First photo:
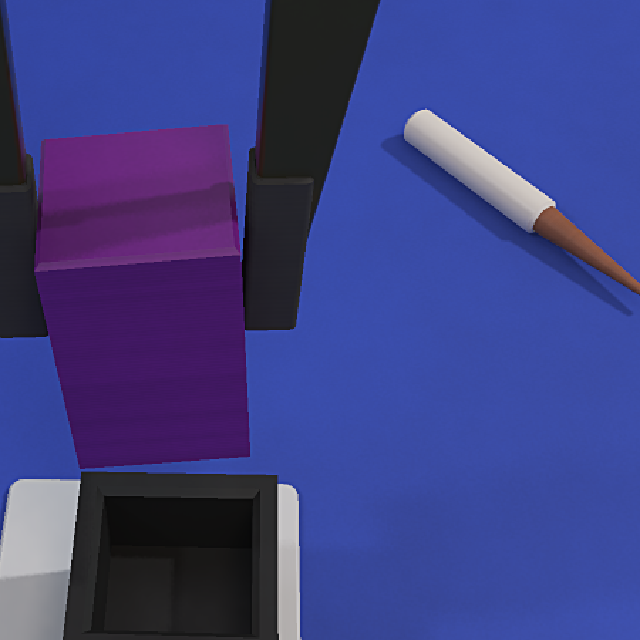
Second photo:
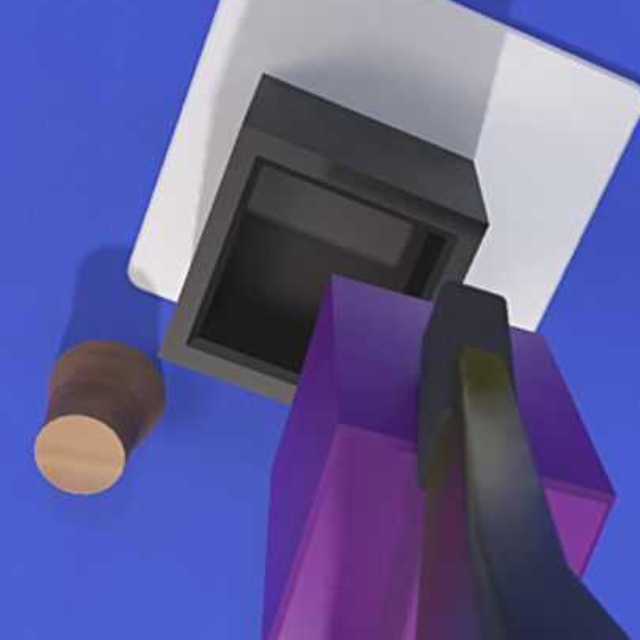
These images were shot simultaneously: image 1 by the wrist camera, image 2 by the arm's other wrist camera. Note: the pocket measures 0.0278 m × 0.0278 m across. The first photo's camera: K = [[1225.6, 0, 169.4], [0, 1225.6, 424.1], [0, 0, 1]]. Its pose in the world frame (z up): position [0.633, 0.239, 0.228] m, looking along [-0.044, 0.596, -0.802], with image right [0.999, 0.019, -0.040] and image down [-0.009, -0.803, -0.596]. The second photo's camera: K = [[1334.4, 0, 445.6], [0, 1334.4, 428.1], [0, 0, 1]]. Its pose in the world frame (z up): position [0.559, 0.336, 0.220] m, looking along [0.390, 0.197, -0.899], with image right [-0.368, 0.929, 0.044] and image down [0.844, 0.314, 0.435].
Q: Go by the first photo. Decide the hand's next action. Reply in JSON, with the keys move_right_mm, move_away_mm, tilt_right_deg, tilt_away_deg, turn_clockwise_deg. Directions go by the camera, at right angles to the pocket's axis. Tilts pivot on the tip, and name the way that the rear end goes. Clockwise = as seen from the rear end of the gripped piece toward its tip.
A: {"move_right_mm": 0.0, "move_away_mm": -12.1, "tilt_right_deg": 2, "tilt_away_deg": -2, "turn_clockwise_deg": 5}
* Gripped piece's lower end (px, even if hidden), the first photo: [162, 400]
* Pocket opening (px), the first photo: [174, 558]
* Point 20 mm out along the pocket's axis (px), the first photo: [169, 497]
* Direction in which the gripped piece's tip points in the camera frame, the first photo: [0.08, 0.62, 0.78]
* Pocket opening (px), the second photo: [320, 291]
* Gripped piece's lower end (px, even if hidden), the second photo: [405, 401]
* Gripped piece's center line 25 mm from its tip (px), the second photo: [420, 492]
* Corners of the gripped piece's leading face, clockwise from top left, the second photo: [335, 279], [534, 336], [468, 512], [278, 464]
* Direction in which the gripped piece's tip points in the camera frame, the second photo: [-0.09, -0.41, 0.91]
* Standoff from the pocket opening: 30.5 mm
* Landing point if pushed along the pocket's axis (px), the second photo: [401, 313]
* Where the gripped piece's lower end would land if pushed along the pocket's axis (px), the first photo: [170, 501]
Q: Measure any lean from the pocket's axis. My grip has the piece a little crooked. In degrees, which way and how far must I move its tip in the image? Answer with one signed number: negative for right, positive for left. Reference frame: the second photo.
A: -2.7°
